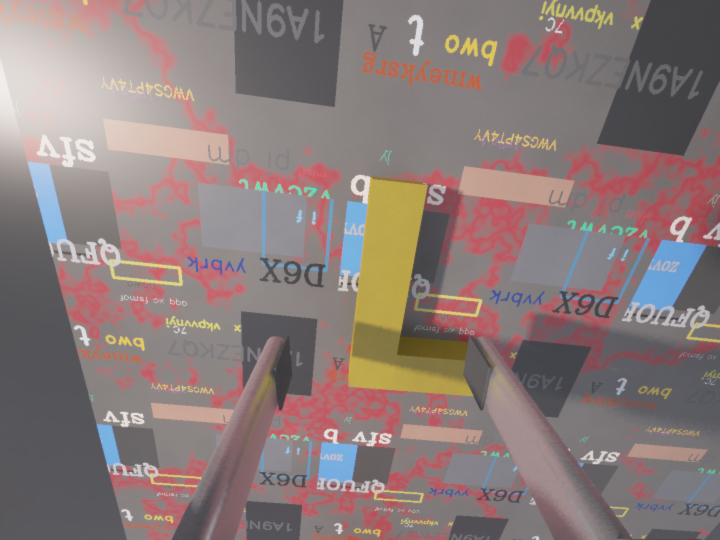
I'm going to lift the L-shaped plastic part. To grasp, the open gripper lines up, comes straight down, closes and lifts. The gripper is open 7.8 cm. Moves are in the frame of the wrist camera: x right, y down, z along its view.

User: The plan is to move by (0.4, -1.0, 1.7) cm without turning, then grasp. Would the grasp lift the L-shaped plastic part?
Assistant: No

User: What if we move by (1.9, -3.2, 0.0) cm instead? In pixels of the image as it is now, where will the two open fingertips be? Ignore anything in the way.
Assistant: (333, 282) and (508, 283)

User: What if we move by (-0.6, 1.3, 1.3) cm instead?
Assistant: (285, 374) and (445, 374)

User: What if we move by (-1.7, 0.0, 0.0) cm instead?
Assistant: (252, 355) and (428, 355)

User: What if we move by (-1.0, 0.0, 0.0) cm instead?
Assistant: (269, 355) and (444, 355)
